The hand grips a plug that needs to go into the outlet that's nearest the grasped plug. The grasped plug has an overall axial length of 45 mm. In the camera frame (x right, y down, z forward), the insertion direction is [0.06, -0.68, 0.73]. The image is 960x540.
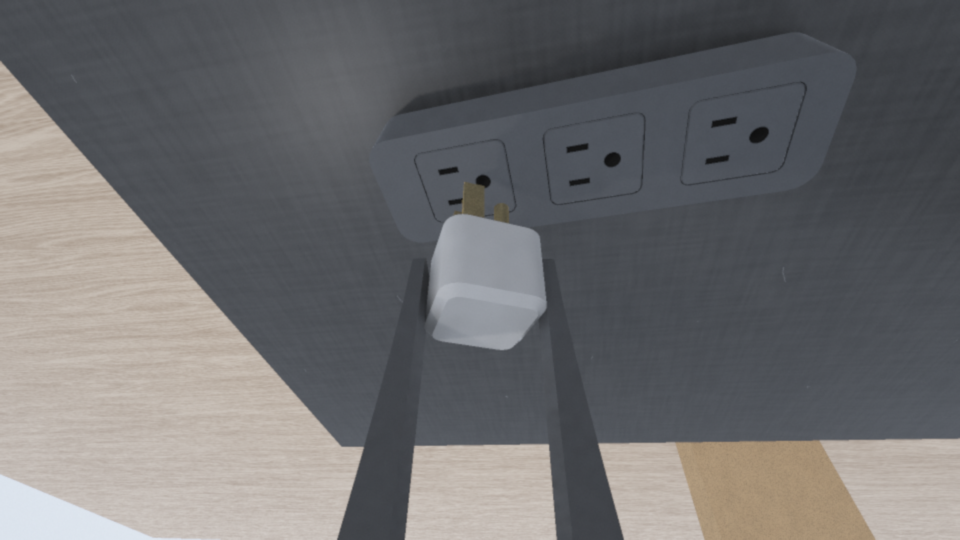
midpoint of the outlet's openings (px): [467, 184]
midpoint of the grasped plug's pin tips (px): [483, 203]
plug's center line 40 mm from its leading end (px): [482, 309]
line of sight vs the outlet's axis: 31°
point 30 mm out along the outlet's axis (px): [458, 236]
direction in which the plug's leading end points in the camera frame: [0.01, -0.80, 0.60]
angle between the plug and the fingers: 0°

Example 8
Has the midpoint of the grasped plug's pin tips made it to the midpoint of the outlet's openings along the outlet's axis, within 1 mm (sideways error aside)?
no
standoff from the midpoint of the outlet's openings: 15.8 mm
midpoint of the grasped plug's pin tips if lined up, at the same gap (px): [463, 209]
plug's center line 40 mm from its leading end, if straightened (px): [475, 292]
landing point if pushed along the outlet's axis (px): [486, 178]

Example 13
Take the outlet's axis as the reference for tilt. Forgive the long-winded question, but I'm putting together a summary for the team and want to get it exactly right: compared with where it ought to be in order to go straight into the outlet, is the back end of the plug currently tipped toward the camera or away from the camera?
Away

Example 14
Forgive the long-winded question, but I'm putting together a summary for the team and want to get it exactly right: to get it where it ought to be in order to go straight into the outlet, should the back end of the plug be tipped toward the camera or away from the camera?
Toward

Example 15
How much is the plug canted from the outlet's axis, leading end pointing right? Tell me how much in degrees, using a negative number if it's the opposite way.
-4

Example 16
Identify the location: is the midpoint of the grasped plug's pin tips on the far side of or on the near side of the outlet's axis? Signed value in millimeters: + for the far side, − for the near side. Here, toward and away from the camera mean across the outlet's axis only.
-3.4

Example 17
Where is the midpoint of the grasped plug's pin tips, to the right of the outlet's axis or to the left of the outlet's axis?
right

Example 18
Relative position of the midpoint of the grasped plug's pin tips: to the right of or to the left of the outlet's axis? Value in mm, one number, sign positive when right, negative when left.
6.5

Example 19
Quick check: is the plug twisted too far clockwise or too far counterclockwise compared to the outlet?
clockwise

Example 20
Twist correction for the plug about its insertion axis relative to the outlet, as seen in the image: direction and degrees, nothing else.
counterclockwise 30°
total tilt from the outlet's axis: 11°
